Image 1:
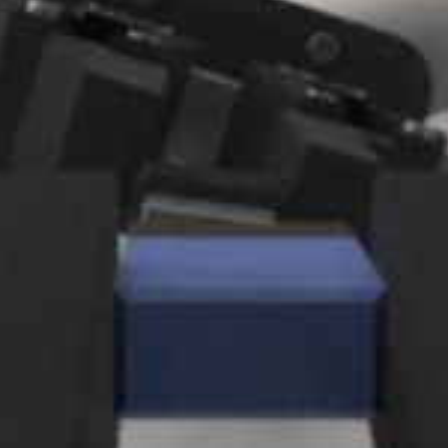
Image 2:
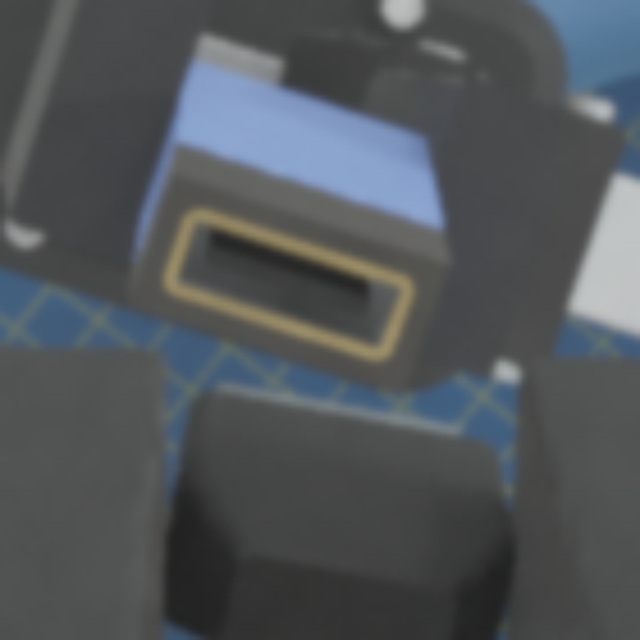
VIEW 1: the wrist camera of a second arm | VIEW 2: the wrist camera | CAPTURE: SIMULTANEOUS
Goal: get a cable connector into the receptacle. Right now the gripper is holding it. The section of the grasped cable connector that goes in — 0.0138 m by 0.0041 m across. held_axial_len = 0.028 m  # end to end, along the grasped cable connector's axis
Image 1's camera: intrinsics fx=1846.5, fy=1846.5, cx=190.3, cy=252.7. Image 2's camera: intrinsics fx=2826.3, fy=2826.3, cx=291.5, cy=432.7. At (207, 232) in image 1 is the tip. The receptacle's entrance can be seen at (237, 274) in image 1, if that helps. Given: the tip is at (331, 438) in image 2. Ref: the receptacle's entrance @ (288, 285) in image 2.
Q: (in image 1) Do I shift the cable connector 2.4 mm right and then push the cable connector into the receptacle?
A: Not yet. Roll the cable connector 7.9 deg clockwise, as seen from its rear end. Then make that move, and push it straight in.
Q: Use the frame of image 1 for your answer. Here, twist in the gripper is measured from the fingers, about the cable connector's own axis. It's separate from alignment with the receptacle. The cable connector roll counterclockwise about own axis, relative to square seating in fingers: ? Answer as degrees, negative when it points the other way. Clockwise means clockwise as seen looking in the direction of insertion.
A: -9.9
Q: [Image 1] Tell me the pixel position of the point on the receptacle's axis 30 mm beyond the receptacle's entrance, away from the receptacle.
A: (230, 229)
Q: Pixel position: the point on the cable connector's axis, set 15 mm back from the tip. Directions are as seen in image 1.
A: (207, 212)
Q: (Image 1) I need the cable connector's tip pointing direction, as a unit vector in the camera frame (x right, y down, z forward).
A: [-0.01, 0.16, -0.99]
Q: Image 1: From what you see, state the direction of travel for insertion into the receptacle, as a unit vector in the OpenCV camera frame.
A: [0.00, 0.15, -0.99]
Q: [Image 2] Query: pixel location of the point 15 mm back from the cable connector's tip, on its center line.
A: (335, 531)
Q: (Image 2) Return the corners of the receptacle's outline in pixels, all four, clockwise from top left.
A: (196, 218), (403, 287), (380, 350), (173, 282)
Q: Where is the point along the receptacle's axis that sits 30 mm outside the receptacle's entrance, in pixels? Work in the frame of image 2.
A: (291, 439)
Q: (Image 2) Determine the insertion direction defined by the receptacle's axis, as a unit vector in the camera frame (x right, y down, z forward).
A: [-0.01, -0.33, 0.94]
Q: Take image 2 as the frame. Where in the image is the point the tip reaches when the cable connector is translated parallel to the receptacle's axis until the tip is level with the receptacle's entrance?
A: (323, 296)
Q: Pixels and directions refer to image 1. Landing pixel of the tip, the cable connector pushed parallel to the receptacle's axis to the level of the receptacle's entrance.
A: (209, 274)
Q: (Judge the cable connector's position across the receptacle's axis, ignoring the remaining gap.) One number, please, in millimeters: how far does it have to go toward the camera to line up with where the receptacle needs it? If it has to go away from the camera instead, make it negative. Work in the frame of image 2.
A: +0.9 mm
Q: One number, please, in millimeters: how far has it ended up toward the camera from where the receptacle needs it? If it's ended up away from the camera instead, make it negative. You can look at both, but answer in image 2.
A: -0.9 mm
